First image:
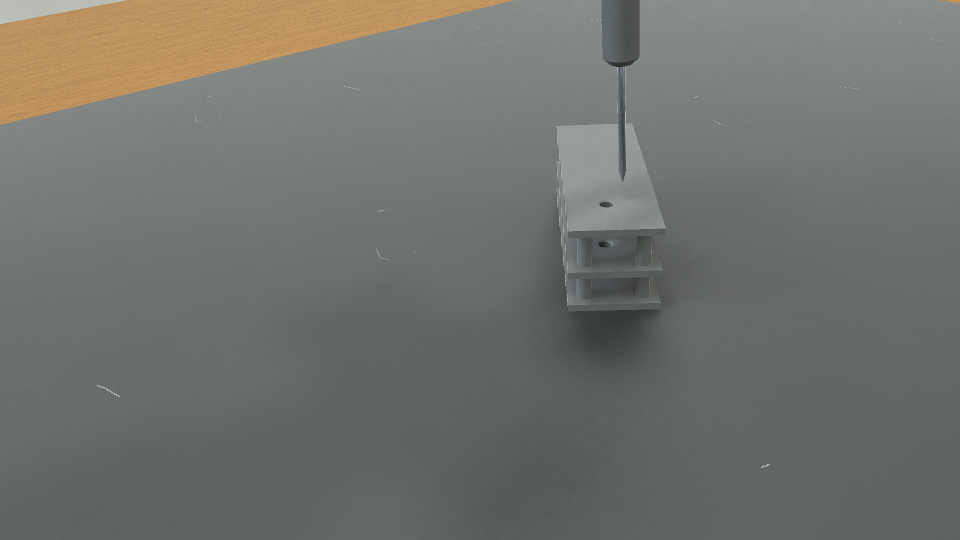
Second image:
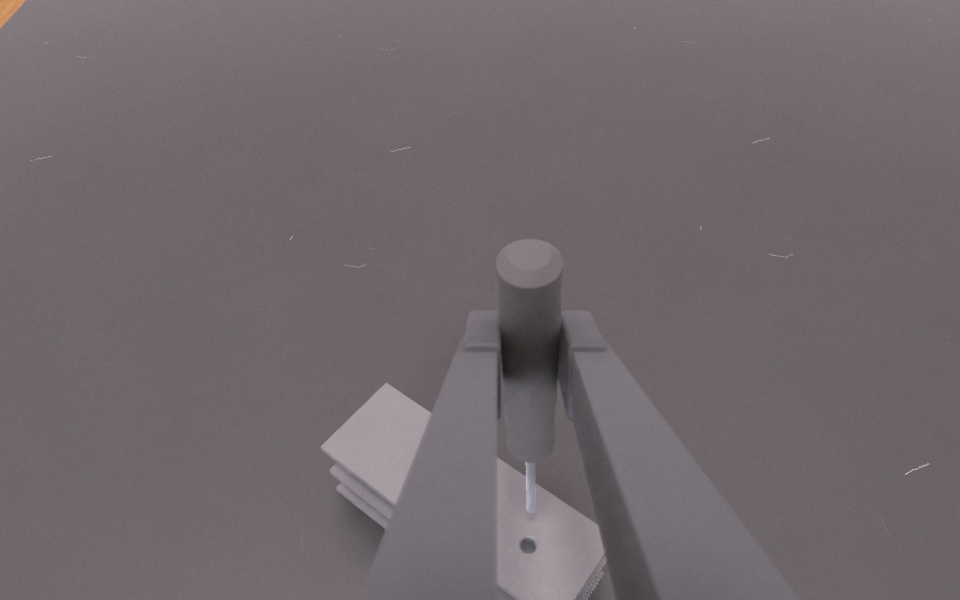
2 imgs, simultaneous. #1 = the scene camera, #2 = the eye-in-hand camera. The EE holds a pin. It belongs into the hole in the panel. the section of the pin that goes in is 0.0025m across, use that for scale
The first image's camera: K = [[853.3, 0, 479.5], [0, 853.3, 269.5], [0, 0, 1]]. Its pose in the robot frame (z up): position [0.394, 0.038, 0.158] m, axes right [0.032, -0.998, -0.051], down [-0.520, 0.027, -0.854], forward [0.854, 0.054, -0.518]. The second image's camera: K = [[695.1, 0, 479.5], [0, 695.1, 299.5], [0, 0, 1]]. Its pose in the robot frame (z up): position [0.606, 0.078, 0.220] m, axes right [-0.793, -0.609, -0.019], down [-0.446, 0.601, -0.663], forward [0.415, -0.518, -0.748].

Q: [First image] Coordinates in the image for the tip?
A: (622, 181)
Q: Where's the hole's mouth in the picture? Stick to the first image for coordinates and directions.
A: (606, 203)
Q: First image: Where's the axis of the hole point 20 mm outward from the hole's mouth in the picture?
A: (607, 146)
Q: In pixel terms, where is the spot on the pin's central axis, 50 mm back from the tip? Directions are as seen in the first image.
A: (620, 27)
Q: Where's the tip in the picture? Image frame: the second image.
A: (531, 514)
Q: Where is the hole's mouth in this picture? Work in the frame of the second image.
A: (528, 544)
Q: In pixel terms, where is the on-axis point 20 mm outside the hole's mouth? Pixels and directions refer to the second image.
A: (530, 513)
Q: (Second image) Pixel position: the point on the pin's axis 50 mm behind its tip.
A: (530, 421)
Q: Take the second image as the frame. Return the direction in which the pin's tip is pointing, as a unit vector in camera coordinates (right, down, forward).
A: [0.06, 0.64, 0.76]
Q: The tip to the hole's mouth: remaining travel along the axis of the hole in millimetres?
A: 6 mm
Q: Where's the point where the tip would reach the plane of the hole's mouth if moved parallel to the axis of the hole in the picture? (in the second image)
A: (530, 523)
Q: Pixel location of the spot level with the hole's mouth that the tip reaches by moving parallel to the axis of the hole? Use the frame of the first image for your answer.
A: (621, 198)
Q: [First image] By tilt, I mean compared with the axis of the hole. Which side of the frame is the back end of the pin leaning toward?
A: Left
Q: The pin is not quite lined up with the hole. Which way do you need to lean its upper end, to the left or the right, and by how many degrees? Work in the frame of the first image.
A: To the right, 2.6°
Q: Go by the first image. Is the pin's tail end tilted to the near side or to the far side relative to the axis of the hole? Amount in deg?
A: far side, 0.7°
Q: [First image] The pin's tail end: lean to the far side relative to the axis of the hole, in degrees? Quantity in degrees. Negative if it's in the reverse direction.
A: 0.7
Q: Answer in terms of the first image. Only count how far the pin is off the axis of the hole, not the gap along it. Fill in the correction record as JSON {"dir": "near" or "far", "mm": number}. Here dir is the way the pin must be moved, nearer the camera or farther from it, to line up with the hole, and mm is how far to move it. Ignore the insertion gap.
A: {"dir": "near", "mm": 4}
